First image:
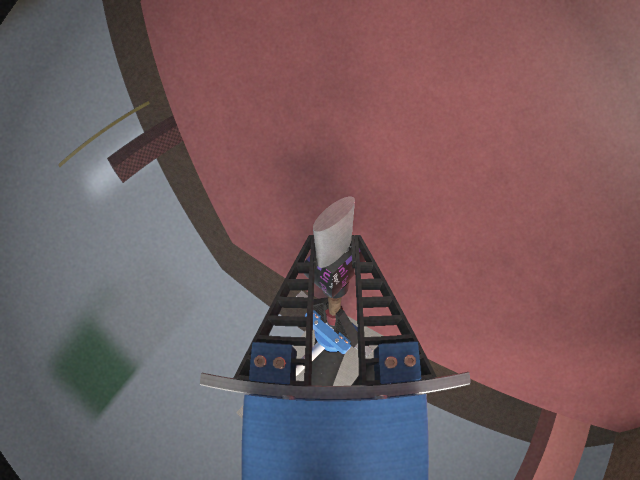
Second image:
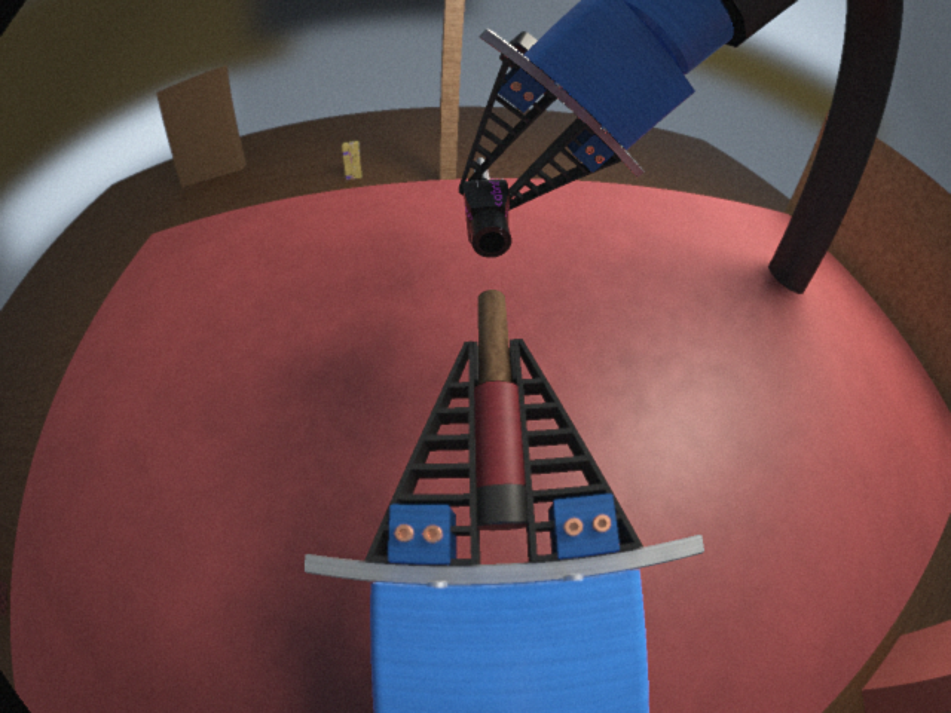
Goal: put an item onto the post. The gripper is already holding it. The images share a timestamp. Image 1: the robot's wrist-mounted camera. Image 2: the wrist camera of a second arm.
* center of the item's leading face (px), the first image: (335, 285)
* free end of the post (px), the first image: (334, 297)
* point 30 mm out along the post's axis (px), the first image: (335, 284)
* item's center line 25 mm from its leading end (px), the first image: (335, 269)
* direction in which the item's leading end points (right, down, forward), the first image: [0.02, 0.58, 0.81]
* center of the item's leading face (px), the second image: (491, 242)
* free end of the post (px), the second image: (491, 295)
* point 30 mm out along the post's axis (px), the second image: (488, 249)
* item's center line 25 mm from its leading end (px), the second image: (487, 215)
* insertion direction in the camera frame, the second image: [0.04, 0.83, -0.56]
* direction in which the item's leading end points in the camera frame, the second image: [0.09, 0.80, -0.60]
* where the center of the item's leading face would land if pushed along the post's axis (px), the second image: (494, 292)
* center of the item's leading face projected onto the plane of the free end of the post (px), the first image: (334, 299)

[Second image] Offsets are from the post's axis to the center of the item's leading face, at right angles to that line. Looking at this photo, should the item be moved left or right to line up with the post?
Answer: It should be moved left.

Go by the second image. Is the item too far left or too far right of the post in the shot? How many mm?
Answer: Right, 1.6 mm

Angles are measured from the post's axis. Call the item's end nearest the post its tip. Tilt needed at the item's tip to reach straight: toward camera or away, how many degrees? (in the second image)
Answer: Away, 3°

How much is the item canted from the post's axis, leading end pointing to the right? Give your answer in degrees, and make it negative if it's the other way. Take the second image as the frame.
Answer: 3

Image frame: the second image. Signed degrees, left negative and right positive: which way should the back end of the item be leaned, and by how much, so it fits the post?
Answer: +3°

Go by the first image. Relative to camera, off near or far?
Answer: Near
